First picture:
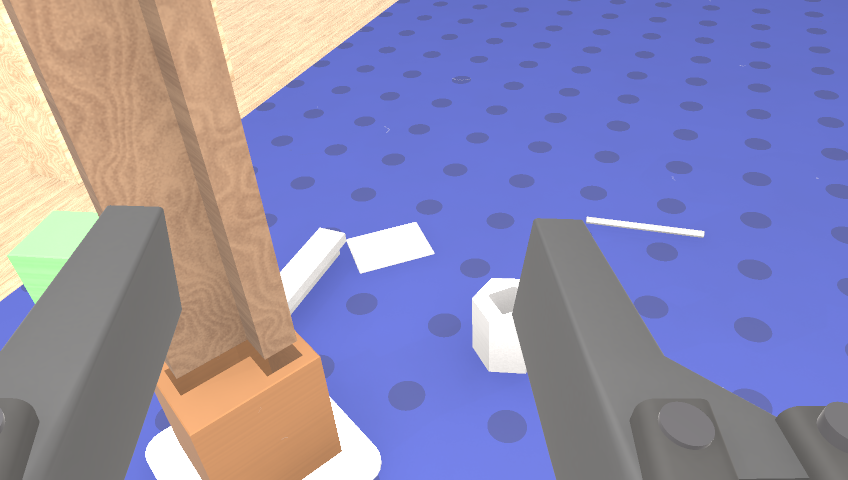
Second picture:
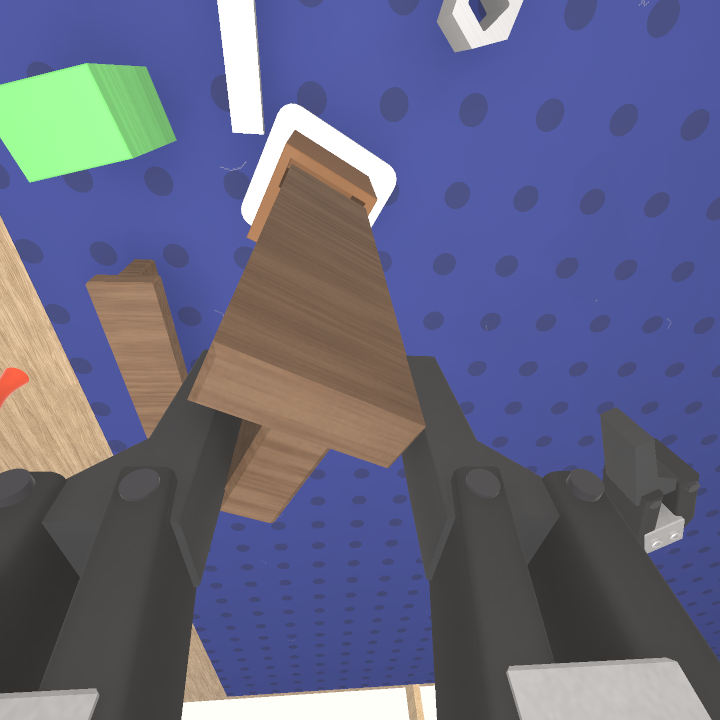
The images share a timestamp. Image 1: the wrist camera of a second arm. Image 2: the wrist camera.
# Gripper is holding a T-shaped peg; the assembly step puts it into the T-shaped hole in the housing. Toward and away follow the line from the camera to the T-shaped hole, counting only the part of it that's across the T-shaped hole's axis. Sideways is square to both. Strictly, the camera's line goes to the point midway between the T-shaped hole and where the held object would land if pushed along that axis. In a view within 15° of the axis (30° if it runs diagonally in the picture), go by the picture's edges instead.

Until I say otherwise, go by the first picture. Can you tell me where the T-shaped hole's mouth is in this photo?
x=225, y=353

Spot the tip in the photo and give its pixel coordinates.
x=222, y=341

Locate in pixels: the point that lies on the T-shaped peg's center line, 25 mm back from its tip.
x=202, y=284

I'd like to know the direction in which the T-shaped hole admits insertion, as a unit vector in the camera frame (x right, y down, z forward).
[0.06, 0.79, 0.61]

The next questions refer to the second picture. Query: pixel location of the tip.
x=311, y=222

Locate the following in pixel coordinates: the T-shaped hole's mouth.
x=311, y=219

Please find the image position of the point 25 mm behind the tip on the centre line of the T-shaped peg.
x=309, y=241

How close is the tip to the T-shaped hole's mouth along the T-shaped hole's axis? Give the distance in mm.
6 mm

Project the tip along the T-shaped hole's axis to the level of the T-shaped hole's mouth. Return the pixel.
x=312, y=219

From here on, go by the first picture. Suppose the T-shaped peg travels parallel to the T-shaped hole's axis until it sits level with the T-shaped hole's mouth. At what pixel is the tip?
x=226, y=353

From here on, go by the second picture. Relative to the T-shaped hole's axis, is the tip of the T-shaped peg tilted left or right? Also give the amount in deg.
0°
